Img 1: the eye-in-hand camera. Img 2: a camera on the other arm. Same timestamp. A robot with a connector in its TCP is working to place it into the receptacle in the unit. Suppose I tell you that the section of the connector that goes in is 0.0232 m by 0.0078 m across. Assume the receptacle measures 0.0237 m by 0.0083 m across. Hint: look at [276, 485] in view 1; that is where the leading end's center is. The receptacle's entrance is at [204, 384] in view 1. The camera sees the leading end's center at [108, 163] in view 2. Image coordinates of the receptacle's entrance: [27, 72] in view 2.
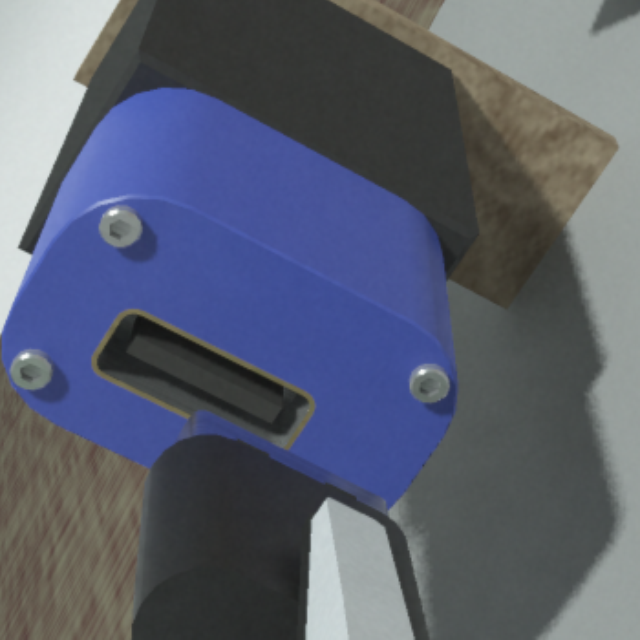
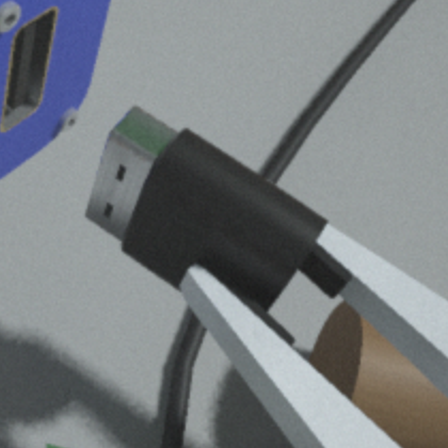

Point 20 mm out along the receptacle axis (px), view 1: [186, 492]
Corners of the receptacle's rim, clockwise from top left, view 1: [128, 308], [315, 401], [277, 457], [91, 366]
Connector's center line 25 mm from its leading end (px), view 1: [285, 618]
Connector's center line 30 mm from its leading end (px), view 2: [270, 271]
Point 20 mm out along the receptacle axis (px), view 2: [123, 155]
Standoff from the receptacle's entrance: 16.5 mm
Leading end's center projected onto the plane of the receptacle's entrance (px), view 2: [34, 98]
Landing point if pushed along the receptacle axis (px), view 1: [282, 397]

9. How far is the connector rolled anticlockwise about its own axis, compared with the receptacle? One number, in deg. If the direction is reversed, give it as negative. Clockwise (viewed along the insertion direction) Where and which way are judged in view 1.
-0.4

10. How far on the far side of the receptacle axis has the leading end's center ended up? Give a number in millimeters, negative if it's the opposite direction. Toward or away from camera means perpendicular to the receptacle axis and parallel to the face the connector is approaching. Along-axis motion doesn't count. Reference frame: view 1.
0.9

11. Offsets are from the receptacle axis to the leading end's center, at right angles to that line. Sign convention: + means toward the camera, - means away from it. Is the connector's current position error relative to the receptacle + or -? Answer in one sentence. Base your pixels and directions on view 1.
The error is -.

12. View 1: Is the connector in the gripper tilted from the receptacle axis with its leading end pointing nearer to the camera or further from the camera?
Further

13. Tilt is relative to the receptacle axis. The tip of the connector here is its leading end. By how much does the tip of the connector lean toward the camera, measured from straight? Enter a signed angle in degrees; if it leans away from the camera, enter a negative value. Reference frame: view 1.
-8.6°

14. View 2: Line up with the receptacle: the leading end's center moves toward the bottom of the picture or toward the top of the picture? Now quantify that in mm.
Up, 2.4 mm

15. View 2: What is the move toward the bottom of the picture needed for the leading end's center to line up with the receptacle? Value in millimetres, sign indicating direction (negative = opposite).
-2.4

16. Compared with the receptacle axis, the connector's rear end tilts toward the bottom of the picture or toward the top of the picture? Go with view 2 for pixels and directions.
Up

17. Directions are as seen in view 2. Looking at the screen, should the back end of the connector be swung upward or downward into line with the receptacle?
downward
